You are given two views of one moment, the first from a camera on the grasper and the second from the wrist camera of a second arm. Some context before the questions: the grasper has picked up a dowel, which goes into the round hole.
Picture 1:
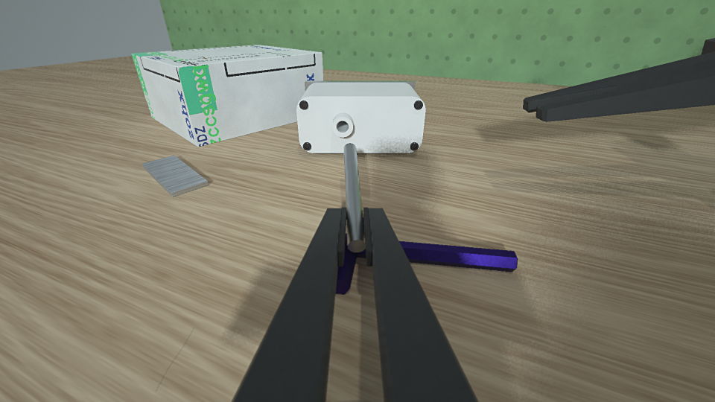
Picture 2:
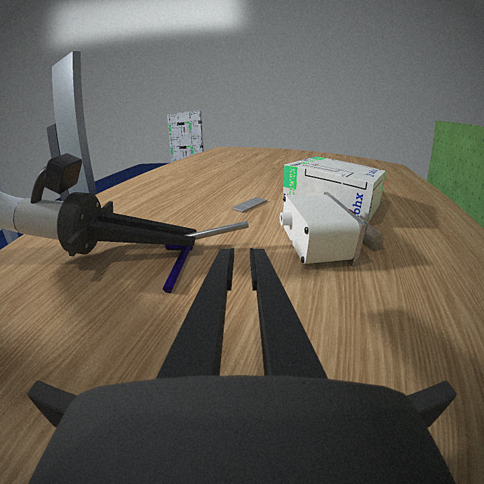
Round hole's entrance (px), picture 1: (342, 127)
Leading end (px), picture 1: (349, 148)
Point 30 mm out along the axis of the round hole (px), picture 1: (340, 142)
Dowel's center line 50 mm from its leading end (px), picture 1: (353, 204)
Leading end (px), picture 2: (247, 224)
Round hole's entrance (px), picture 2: (281, 219)
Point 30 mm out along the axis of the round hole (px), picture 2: (252, 220)
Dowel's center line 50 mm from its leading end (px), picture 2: (199, 235)
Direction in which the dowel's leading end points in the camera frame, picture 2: [0.98, -0.22, 0.02]
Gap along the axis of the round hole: 35 mm
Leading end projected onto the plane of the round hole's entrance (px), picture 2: (282, 222)
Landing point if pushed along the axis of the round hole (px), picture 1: (350, 129)

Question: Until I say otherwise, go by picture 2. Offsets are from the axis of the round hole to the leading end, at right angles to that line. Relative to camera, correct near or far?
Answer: Far

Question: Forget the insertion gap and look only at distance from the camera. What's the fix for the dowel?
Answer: Move it away from the camera.

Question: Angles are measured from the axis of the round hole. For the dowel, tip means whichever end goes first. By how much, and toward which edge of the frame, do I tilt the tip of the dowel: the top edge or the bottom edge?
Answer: 9° toward the bottom edge

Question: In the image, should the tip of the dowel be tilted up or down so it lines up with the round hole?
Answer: down

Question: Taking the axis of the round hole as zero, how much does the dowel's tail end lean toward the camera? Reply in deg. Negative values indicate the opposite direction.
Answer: -1

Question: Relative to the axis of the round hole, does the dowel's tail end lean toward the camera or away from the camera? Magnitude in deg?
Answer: Away, 1°
